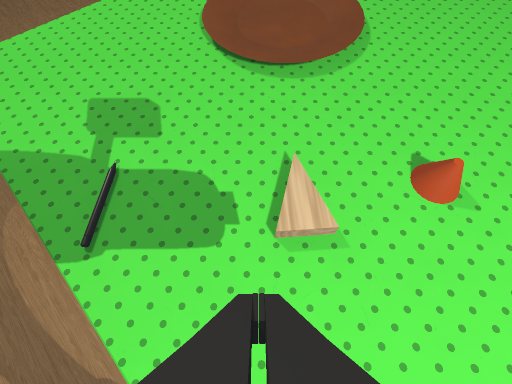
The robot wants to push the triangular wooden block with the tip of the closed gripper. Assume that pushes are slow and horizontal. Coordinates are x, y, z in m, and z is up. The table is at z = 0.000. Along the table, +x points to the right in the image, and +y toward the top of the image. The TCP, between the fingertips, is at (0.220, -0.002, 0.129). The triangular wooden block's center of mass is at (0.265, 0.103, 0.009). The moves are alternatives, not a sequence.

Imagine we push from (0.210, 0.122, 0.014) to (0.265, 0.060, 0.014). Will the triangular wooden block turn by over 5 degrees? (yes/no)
yes

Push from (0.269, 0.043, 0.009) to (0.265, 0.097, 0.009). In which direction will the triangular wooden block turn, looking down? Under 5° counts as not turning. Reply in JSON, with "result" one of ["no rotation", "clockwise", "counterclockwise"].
{"result": "no rotation"}

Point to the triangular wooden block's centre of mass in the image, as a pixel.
(301, 204)
